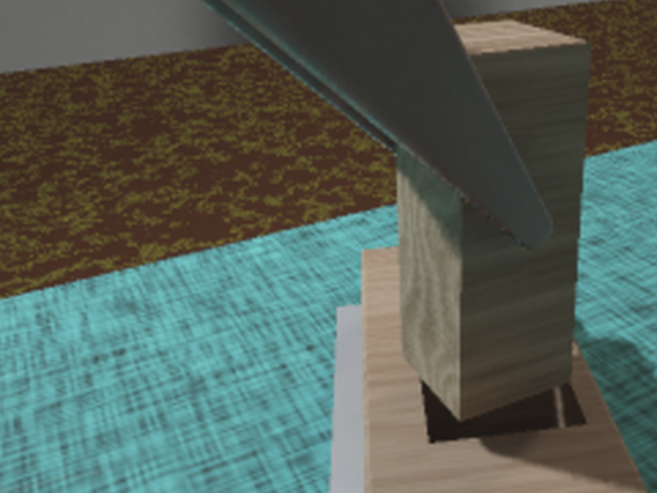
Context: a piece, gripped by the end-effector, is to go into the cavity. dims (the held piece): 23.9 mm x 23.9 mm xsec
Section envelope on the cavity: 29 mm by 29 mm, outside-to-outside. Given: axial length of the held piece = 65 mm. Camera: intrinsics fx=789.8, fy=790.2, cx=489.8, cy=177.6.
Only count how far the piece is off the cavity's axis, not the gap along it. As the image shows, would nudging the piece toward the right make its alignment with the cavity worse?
No
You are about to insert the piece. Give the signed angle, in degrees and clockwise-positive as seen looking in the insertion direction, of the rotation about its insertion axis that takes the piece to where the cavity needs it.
+22°
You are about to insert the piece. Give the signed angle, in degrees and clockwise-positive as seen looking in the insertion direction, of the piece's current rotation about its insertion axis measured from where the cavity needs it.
-22°
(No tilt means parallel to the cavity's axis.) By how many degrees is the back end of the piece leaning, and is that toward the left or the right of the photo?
2°, toward the right.
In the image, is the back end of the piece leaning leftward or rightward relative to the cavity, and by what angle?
Rightward, 2°
